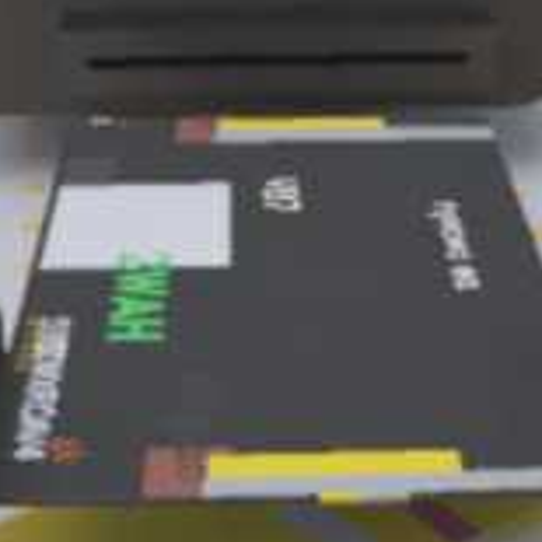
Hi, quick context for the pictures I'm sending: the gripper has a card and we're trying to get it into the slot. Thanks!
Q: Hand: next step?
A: It's lined up and straight, so slide it straight in.
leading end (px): (278, 119)
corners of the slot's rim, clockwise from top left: (89, 57), (464, 52), (464, 64), (90, 70)
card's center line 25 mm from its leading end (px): (282, 196)
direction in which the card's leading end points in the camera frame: [-0.05, -0.45, 0.89]
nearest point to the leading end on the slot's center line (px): (281, 118)
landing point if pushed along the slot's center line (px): (274, 61)
